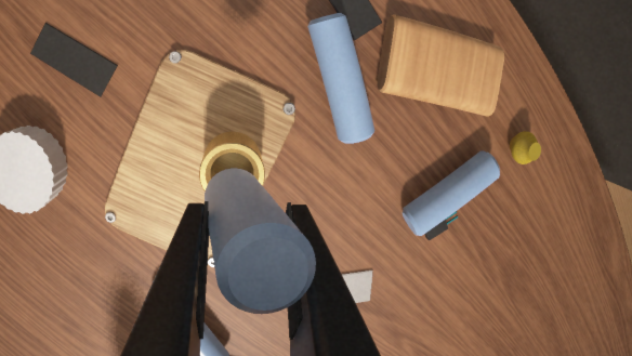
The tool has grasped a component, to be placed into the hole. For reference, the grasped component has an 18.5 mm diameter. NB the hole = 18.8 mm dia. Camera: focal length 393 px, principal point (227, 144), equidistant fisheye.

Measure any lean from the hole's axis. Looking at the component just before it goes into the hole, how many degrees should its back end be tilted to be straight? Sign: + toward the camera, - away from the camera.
-6°
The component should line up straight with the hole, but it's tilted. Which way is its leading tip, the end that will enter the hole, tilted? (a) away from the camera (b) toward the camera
a
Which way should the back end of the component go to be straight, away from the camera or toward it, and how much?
Away from the camera, 6 degrees.
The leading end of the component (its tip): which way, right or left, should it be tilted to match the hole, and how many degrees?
Right, 6°
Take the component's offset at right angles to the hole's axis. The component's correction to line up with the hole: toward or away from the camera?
Away
